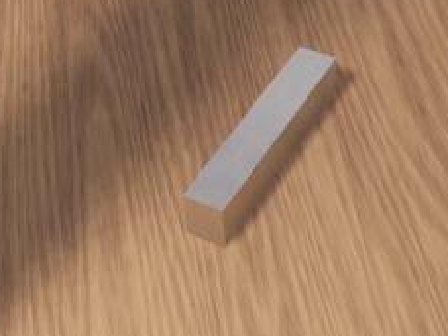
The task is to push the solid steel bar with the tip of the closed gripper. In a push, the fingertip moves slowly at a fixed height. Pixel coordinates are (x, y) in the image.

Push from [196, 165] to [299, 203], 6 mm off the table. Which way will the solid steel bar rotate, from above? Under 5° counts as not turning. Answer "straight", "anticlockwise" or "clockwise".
anticlockwise
